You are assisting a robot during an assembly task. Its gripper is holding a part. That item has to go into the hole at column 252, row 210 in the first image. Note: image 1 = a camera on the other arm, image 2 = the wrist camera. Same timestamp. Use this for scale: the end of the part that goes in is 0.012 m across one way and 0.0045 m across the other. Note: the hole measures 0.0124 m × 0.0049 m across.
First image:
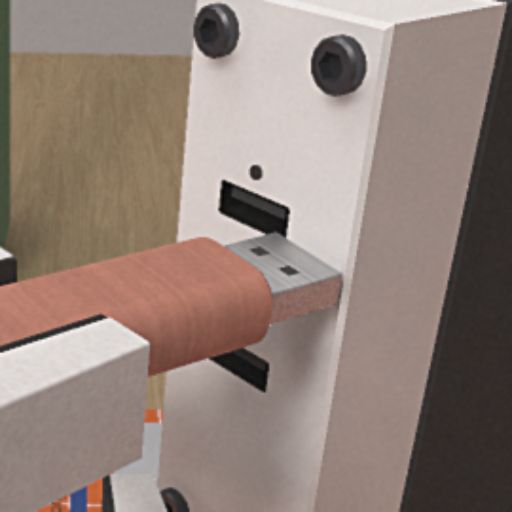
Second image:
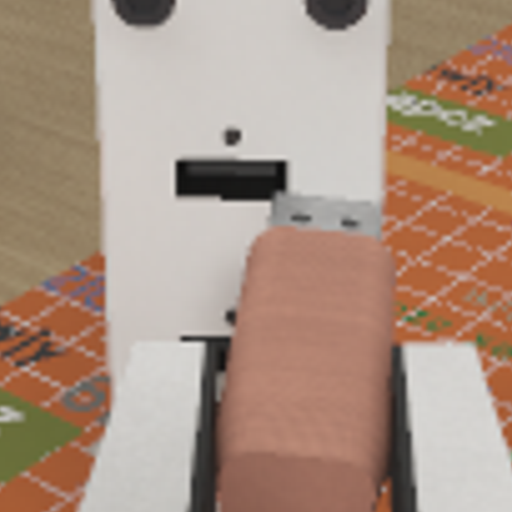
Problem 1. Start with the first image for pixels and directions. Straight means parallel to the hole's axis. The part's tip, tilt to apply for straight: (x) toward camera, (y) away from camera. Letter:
y
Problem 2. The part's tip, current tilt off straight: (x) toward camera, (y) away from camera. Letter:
x
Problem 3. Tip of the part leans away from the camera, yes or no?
No
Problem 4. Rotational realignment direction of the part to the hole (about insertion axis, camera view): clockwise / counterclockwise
counterclockwise
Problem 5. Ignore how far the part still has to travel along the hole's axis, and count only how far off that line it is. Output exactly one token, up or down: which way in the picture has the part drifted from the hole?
down
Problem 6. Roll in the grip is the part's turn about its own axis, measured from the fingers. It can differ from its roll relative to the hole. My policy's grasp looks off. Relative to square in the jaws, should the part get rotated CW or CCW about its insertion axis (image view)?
CCW
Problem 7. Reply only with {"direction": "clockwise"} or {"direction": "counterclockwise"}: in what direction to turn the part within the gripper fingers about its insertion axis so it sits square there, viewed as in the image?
{"direction": "counterclockwise"}
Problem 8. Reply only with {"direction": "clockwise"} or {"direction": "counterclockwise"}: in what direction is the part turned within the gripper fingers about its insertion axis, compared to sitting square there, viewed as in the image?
{"direction": "clockwise"}
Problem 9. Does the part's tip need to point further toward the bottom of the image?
No
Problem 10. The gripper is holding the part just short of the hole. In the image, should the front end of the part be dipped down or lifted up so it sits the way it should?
up
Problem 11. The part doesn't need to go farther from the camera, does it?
Yes, it does.
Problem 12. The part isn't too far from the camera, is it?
No, it isn't.
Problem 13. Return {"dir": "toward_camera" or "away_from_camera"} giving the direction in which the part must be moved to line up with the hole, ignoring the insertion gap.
{"dir": "away_from_camera"}
